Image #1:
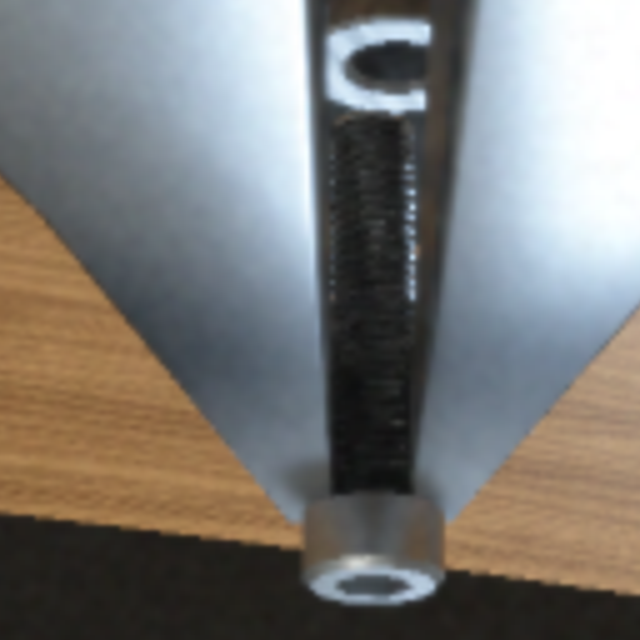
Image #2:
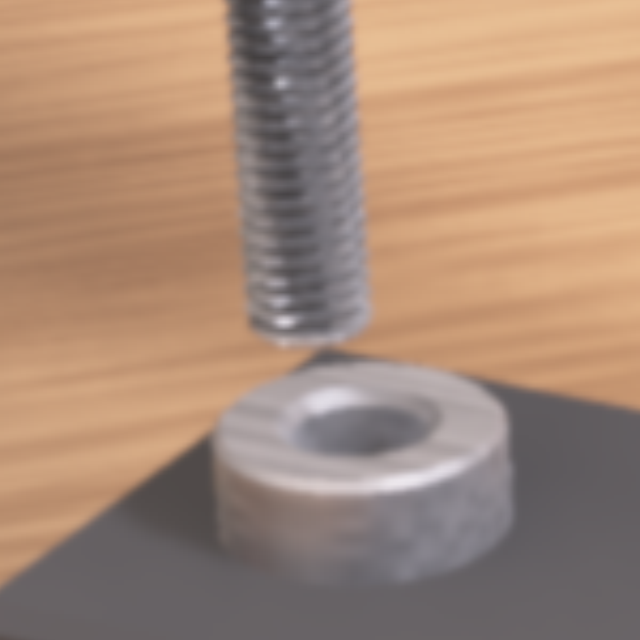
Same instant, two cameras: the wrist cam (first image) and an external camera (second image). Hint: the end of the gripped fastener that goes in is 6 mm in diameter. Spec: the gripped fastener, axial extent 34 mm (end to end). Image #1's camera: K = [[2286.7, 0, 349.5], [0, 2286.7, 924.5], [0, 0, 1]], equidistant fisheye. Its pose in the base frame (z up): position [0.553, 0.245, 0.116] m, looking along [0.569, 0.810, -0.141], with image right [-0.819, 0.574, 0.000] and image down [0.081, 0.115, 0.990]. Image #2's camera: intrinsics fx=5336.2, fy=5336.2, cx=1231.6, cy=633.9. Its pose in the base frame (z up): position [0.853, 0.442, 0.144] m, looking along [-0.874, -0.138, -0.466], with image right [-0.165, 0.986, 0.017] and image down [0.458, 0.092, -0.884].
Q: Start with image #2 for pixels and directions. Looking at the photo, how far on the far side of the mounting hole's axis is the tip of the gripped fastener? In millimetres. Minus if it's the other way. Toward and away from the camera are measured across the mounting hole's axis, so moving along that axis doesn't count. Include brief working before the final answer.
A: Image #2: tip at [310, 323], mounting hole at [359, 421]
Image #1: tip at [371, 128], mounting hole at [397, 68]
Let g be the gap along the axis, d the offset away from image #2's camera, and s the offset to the right in image #2
s ≈ -2.0 mm
In image #2 it looks 4.7 mm out along the axis: 0.9 g + 0.43 d = 4.7
In image #1 it looks 4.2 mm out along the axis: 0.87 g - 0.4 d + 0.3 s = 4.2
Solving: g = 5.4 mm, d = -0.3 mm
Answer: -0.3

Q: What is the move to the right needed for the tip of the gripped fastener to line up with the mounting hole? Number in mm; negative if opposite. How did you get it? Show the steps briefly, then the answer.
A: Tip at [310, 323], mounting hole at [359, 421]
Gap along the axis ≈ 5.4 mm
Pushed straight in, it lands at [317, 426]
Its miss has a component of 42.2 px to the left
Scale that way ≈ 21.29 px/mm
Offset = 42.2 / 21.29 = 2.0 mm
Answer: +2.0

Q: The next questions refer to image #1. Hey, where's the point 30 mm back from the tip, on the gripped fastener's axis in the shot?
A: [373, 533]

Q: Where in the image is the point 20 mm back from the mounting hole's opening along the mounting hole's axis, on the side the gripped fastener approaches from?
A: [399, 323]

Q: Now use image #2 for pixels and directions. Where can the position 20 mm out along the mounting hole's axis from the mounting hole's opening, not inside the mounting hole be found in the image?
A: [333, 27]

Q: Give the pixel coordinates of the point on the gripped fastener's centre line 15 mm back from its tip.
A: [289, 24]

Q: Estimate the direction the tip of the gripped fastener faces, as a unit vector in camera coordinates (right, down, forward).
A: [-0.02, 0.88, 0.47]

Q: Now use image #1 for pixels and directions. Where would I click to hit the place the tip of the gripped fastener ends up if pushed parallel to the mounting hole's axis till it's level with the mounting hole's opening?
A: [371, 62]
